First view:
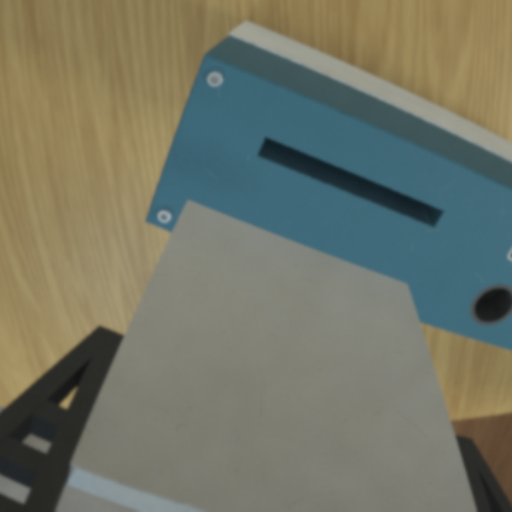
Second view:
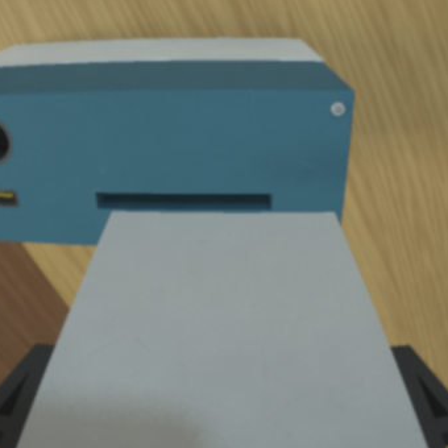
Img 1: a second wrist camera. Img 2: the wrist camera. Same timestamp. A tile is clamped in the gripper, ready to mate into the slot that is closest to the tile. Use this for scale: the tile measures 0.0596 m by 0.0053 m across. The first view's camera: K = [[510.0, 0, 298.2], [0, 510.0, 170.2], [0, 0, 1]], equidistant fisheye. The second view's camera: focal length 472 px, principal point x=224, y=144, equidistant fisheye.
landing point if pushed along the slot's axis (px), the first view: x=298, y=199
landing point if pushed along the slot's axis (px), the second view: x=223, y=172
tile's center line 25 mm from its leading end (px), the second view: x=223, y=277
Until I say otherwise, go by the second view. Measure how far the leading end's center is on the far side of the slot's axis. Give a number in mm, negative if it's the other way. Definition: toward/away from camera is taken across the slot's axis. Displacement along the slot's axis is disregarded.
-12.5
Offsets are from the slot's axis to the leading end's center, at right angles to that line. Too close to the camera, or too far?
Too close.
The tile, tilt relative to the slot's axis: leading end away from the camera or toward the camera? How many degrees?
0°
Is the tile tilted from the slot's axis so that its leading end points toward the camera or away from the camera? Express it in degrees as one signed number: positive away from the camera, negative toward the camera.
0
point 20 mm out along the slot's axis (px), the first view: x=361, y=213
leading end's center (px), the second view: x=223, y=221
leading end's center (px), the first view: x=297, y=252
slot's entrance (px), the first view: x=354, y=184
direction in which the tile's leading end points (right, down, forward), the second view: [0.00, -0.35, 0.94]
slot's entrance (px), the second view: x=183, y=202
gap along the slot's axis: 32.4 mm
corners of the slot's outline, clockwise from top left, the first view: x=265, y=137, x=443, y=211, x=434, y=227, x=257, y=155
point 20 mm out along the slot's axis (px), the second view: x=178, y=232
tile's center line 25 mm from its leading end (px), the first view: x=297, y=314
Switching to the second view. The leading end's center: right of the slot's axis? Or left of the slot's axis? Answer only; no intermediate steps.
right
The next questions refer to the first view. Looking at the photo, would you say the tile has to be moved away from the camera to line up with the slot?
No
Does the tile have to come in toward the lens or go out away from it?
in
